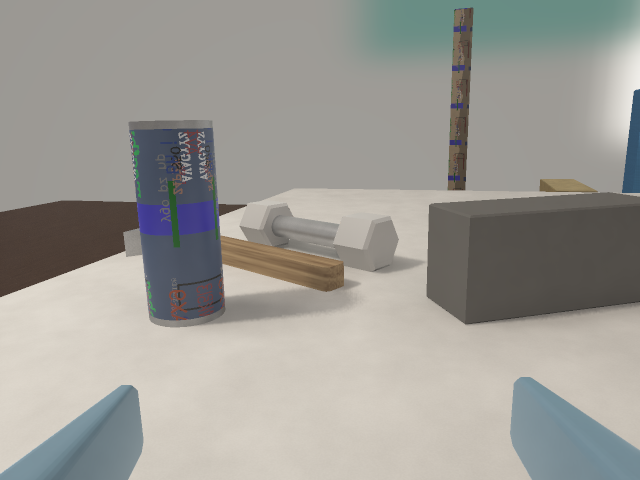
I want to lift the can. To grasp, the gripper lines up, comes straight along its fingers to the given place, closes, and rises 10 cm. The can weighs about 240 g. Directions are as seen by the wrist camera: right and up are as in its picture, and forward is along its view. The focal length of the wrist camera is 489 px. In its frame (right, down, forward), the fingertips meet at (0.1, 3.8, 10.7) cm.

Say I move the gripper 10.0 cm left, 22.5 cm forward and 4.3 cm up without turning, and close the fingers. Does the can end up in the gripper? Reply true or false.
true

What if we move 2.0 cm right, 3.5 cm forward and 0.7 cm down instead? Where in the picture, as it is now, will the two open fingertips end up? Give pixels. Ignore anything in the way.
(255, 397) and (534, 392)

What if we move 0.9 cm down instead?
(139, 457) and (510, 450)
